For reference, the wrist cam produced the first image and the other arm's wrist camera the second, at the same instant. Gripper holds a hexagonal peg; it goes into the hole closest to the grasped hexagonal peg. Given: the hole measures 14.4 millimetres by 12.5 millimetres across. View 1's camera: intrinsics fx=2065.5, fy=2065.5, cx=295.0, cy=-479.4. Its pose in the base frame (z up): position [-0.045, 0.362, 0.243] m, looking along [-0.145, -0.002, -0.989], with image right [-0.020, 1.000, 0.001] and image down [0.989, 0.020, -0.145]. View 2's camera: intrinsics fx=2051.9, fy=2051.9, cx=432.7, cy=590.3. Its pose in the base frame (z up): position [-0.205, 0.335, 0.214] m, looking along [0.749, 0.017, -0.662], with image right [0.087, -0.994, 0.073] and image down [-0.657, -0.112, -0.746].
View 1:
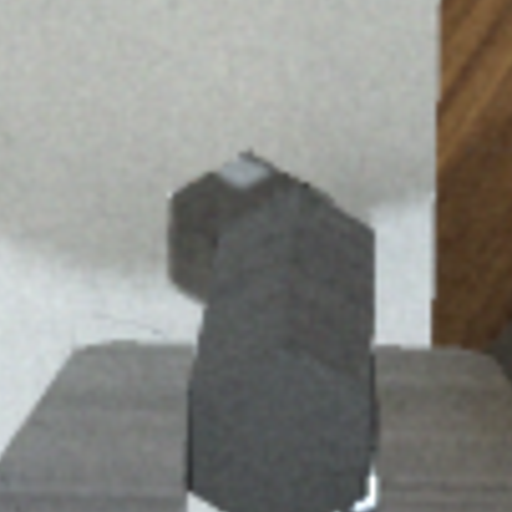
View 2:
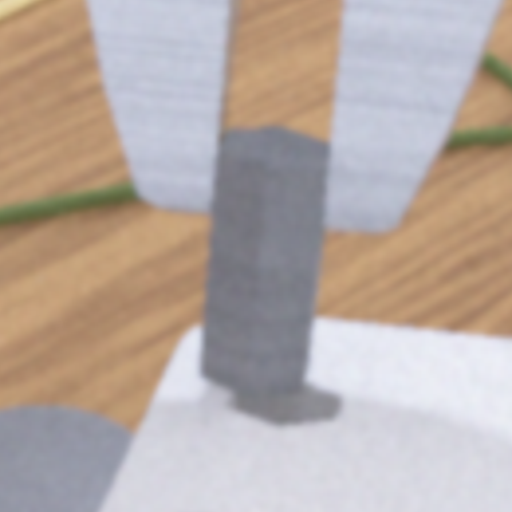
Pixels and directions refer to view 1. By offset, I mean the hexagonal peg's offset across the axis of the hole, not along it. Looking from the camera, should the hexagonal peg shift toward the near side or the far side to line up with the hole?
Near side
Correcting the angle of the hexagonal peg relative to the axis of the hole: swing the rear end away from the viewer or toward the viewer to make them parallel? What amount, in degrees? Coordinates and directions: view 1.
1° away
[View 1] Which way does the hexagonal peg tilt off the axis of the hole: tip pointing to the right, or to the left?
right
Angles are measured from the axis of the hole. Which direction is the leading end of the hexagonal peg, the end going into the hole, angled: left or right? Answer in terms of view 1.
right
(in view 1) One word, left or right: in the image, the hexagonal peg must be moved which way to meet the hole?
left
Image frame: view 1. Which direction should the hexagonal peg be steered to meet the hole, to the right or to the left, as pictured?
It should be steered to the left.
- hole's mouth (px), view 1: (248, 241)
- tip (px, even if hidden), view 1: (298, 269)
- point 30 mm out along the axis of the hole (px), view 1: (236, 433)
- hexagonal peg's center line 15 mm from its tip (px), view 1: (288, 355)
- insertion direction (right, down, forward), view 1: [0.00, -0.07, 1.00]
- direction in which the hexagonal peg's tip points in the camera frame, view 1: [0.05, -0.05, 1.00]
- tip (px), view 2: (254, 374)
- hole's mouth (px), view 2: (286, 400)
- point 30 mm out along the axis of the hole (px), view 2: (301, 151)
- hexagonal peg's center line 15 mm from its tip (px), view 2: (266, 254)
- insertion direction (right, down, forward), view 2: [-0.09, 0.87, 0.48]
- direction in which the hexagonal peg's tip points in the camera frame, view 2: [-0.13, 0.86, 0.50]
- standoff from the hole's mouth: 2.3 mm
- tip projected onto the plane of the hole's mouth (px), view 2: (253, 393)
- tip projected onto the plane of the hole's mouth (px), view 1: (298, 256)
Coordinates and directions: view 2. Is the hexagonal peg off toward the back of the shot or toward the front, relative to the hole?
Toward the back
